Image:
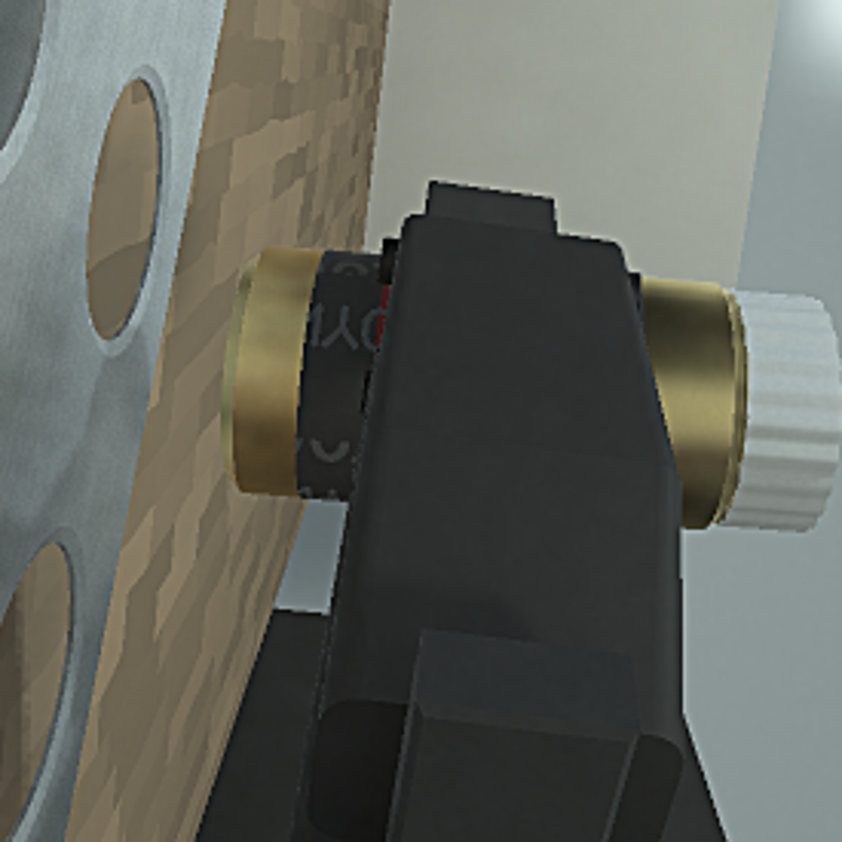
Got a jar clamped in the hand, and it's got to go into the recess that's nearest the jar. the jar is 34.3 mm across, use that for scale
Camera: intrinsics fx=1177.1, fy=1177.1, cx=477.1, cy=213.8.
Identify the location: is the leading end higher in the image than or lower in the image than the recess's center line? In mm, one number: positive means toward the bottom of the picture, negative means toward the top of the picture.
19.8
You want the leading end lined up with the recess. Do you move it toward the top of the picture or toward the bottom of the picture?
up
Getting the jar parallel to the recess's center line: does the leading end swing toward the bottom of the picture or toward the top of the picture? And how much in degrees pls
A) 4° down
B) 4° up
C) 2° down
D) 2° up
D
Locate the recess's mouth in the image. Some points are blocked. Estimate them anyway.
(133, 210)
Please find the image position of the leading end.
(244, 366)
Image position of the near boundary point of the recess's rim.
(96, 197)
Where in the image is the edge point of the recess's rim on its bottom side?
(114, 341)
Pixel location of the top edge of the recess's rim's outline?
(151, 81)
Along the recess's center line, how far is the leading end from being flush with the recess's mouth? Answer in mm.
17.9 mm
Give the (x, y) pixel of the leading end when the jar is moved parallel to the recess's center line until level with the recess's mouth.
(115, 351)
